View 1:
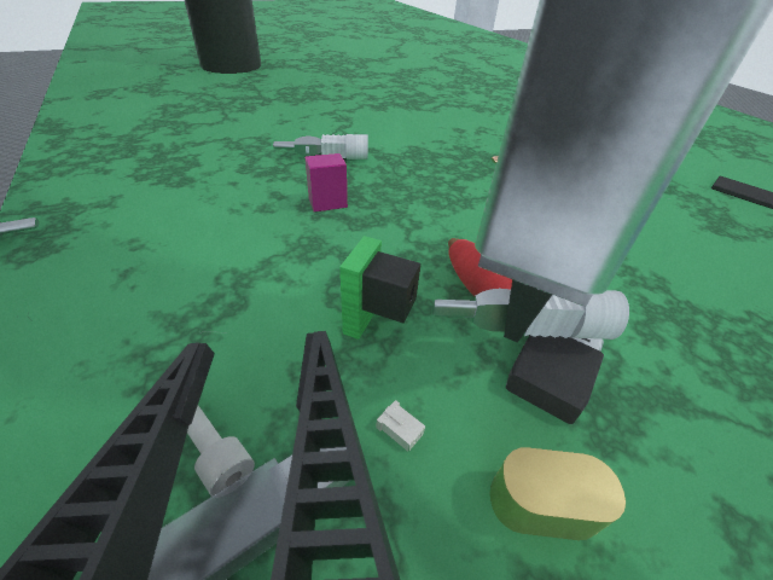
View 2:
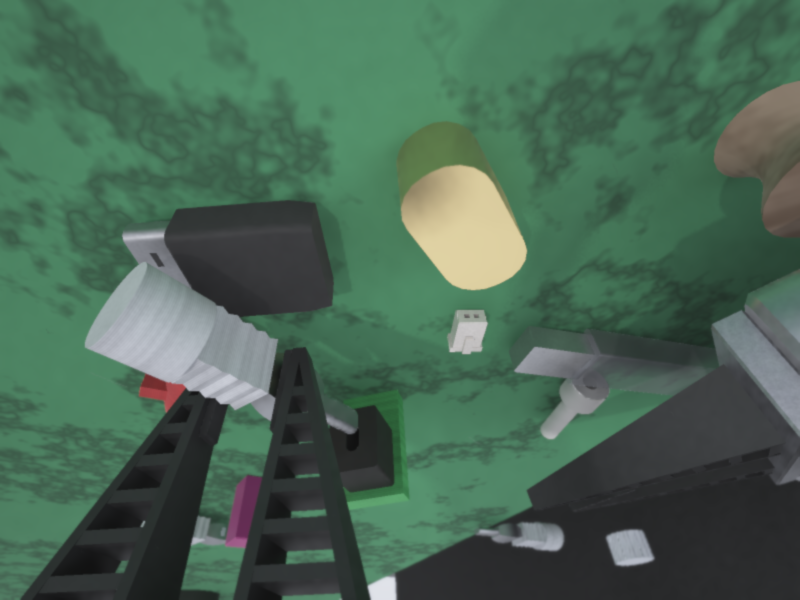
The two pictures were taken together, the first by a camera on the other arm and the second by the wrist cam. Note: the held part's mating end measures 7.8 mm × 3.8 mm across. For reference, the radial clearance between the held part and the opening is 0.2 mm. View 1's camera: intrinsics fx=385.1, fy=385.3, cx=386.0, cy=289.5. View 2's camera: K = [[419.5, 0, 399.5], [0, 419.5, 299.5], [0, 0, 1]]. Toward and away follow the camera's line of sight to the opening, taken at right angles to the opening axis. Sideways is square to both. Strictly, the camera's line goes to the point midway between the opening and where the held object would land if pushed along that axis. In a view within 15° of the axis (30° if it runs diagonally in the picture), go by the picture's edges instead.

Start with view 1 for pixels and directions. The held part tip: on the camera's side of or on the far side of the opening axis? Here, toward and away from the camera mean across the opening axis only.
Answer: Camera's side
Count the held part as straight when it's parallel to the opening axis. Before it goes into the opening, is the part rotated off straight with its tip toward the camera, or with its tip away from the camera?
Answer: It's rotated with its tip toward the camera.
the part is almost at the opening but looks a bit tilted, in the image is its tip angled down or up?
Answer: its tip is angled down.
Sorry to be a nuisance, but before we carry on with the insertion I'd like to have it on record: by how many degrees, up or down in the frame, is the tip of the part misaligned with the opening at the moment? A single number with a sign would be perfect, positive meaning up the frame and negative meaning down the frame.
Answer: -15°
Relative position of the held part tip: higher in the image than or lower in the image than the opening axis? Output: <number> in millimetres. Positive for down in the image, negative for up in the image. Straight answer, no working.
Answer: 2.8
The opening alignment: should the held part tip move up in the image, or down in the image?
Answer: Up
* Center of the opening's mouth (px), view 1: (412, 293)
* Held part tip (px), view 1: (433, 307)
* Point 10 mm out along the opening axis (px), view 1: (435, 300)
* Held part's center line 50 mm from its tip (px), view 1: (560, 313)
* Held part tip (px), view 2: (353, 422)
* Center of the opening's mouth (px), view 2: (352, 438)
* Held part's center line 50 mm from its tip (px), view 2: (209, 349)
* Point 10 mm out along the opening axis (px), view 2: (340, 424)
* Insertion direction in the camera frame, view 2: [0.27, 0.64, 0.72]
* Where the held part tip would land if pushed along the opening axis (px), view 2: (364, 436)
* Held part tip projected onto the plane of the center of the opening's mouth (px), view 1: (408, 299)
